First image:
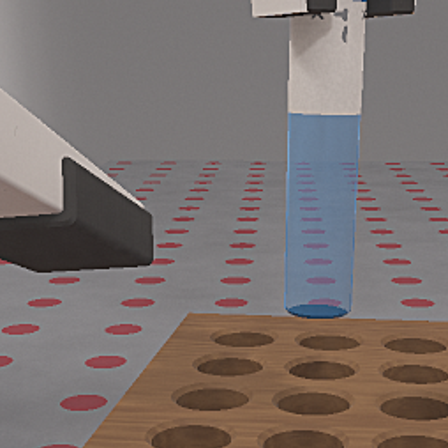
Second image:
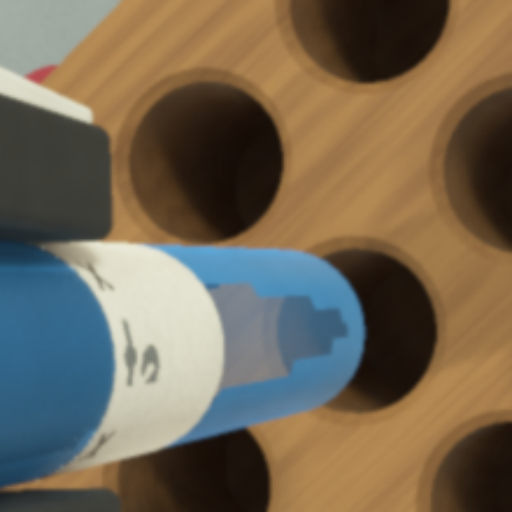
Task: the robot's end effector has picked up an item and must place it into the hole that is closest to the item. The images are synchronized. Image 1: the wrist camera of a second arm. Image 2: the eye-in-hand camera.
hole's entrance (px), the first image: (313, 400)
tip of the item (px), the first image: (317, 311)
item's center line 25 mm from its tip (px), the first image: (321, 212)
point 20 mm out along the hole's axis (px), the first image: (314, 327)
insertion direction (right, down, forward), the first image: [0.00, 0.92, 0.38]
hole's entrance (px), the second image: (353, 331)
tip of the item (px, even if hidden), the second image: (286, 331)
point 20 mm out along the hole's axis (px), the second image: (306, 330)
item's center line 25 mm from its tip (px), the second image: (212, 339)
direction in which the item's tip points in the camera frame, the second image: [0.23, -0.04, 0.97]
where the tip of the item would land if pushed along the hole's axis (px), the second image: (345, 332)
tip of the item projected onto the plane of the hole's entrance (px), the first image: (316, 400)
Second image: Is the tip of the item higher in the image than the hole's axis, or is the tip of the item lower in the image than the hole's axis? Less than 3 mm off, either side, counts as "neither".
neither
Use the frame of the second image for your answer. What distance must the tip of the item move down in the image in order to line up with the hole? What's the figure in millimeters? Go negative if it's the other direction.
0
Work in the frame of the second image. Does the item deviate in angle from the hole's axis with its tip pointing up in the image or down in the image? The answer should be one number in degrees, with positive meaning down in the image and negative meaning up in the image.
-2
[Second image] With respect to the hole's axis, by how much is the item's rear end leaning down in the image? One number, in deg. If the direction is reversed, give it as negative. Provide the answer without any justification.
2
